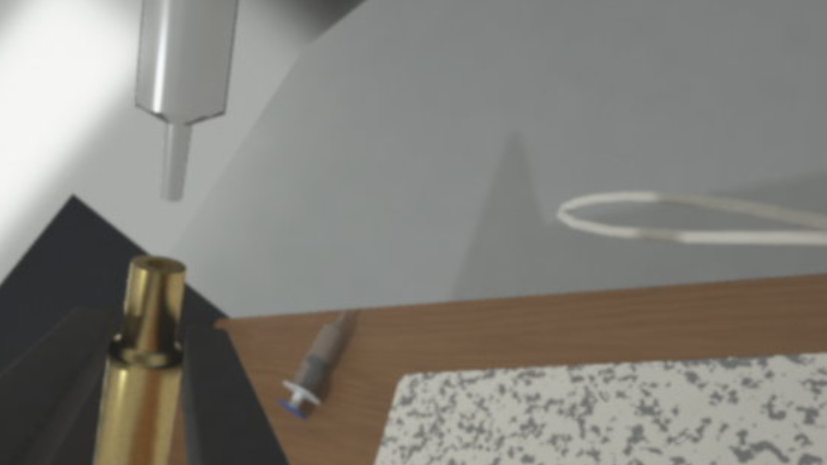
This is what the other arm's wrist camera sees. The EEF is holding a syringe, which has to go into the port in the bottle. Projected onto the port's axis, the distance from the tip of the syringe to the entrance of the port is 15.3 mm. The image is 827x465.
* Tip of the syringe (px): (170, 198)
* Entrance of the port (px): (158, 264)
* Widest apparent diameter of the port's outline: 28 px
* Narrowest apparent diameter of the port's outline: 9 px
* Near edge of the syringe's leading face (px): (170, 201)
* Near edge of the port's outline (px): (158, 268)
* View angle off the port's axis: 72 deg
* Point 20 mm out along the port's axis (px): (171, 175)
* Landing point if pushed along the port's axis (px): (161, 266)
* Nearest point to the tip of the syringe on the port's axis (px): (168, 197)
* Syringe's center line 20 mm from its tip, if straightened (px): (184, 105)
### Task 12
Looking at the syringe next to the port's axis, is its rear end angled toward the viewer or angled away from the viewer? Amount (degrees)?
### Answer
5 deg toward
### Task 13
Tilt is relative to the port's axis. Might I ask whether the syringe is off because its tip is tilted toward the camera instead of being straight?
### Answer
No
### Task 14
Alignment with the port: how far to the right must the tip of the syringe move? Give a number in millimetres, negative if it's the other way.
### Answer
-0.5
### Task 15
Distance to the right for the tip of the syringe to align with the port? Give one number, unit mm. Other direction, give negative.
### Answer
-0.5
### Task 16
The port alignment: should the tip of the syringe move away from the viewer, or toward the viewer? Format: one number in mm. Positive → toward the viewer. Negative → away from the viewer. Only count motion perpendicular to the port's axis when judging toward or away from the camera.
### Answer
-1.3
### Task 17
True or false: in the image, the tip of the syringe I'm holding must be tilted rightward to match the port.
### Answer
False
